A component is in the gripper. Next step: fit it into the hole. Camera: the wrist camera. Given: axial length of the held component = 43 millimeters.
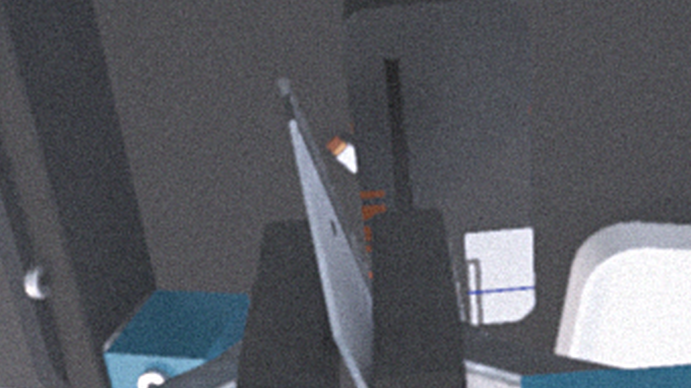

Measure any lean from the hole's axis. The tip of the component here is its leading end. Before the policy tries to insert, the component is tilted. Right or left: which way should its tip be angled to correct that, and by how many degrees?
Right, 9 degrees
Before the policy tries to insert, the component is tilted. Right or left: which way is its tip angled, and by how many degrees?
Left, 9 degrees
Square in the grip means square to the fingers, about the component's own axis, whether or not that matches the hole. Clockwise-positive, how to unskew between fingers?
+13°
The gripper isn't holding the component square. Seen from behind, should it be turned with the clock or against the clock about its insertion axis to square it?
It should be turned with the clock.
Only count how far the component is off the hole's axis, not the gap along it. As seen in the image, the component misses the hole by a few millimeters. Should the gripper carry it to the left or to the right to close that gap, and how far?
To the right, 9 mm
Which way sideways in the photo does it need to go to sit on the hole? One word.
right
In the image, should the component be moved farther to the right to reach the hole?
Yes
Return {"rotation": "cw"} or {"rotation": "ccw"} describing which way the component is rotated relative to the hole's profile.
{"rotation": "ccw"}
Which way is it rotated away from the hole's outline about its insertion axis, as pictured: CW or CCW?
CCW
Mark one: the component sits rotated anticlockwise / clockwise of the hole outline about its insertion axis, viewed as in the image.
anticlockwise
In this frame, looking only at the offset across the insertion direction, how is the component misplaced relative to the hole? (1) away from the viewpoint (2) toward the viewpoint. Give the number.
2
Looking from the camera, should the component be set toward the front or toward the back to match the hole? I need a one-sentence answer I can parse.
It should be set toward the back.
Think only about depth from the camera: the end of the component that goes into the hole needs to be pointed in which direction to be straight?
Away from the camera
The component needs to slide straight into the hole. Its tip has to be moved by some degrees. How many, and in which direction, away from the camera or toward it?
6 degrees, away from the camera.
